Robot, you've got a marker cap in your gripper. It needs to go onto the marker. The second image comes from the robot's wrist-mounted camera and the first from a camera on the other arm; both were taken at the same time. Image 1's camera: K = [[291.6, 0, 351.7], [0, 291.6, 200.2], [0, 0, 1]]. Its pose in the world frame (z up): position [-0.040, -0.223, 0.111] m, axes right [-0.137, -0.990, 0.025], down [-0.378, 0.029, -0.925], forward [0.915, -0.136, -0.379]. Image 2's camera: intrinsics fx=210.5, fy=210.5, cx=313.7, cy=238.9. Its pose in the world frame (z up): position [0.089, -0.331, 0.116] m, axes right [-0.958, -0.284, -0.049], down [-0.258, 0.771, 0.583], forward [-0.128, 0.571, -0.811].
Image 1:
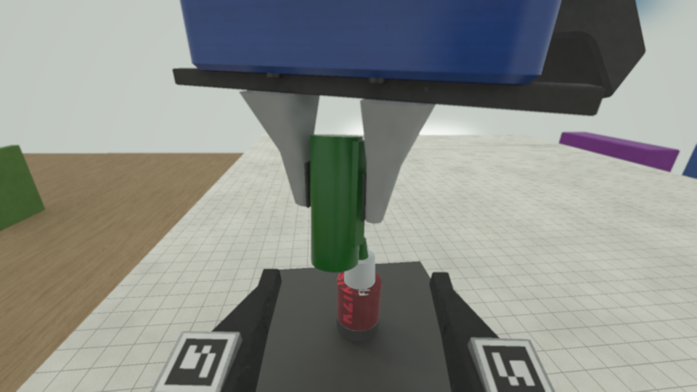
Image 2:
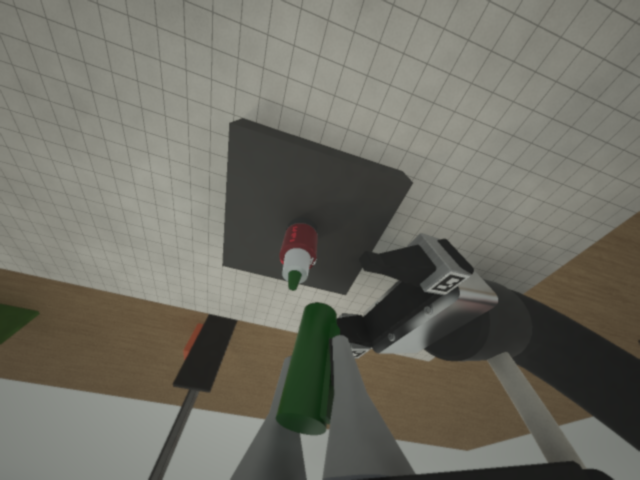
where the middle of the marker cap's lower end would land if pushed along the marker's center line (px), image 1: [334, 264]
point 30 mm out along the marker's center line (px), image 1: [363, 178]
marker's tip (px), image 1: [361, 238]
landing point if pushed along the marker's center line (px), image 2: [320, 311]

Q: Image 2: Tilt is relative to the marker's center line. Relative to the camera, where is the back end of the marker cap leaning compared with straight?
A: Toward the camera

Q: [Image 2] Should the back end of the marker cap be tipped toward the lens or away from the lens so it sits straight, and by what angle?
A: Away from the lens, 2.9°
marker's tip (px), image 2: [292, 287]
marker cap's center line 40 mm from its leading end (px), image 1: [336, 162]

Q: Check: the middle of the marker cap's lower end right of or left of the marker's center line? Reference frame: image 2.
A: right

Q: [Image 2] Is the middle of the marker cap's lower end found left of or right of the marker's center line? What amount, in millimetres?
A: right, 16.0 mm

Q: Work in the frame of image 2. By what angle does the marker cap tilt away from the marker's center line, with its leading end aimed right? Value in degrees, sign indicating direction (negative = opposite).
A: 7.1
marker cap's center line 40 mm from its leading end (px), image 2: [305, 394]
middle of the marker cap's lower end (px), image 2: [320, 313]
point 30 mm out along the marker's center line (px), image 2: [282, 345]
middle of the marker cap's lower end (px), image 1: [334, 261]
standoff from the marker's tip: 1.4 mm

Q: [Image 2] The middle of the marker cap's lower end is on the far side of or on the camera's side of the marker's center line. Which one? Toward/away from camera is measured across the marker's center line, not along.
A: far side
